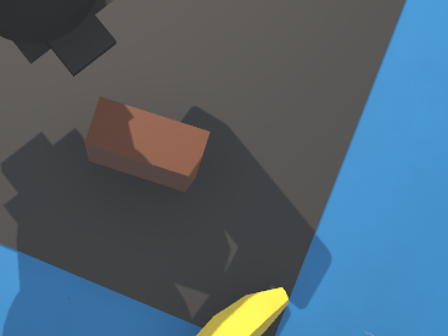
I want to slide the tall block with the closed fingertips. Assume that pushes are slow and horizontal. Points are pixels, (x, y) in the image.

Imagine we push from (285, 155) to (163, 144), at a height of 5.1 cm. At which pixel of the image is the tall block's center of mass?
(145, 147)

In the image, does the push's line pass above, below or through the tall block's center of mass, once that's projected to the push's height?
Through it

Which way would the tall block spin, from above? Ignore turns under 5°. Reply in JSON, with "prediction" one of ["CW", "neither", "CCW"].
{"prediction": "neither"}
